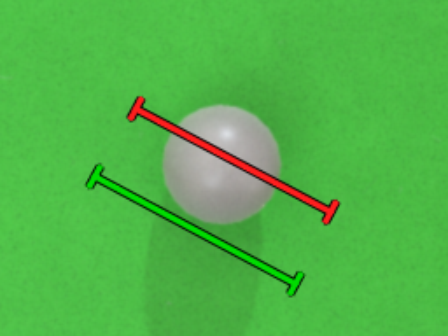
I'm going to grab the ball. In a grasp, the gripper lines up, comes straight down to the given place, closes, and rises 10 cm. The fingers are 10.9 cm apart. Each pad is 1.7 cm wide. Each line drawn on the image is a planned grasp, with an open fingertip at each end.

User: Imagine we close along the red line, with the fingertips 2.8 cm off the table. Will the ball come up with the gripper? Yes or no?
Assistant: Yes
